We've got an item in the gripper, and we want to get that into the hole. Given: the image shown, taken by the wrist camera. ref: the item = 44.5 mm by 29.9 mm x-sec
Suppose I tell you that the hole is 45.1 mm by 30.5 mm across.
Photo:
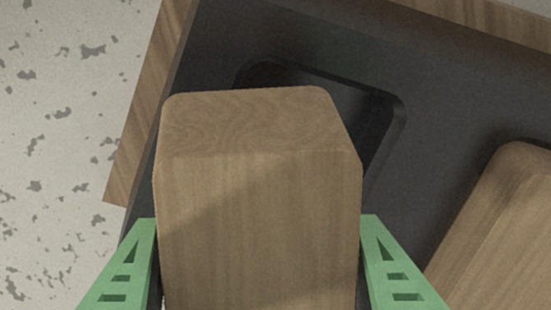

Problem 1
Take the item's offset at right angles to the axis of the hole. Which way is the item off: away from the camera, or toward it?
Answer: toward

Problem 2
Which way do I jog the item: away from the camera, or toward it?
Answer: away

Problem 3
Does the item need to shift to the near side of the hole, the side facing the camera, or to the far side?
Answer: far

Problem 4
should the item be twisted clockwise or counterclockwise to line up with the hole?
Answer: clockwise

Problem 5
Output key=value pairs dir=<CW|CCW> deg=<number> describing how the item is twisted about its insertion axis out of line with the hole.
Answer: dir=CCW deg=21

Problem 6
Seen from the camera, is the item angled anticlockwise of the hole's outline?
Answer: Yes

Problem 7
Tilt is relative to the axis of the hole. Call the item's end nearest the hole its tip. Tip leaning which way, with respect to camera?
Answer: Away from the camera.

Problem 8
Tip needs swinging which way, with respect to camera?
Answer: Toward the camera.

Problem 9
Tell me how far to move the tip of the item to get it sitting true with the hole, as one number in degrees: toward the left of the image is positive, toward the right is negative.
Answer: -2°

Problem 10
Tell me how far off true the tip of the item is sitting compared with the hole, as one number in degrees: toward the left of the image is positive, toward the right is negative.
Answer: 2°

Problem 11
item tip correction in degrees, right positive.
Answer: 2

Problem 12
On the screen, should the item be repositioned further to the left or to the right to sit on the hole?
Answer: It should be repositioned further to the right.

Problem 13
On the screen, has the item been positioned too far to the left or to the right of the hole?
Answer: It has been positioned too far to the left.

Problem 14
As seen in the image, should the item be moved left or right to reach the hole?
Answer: Right
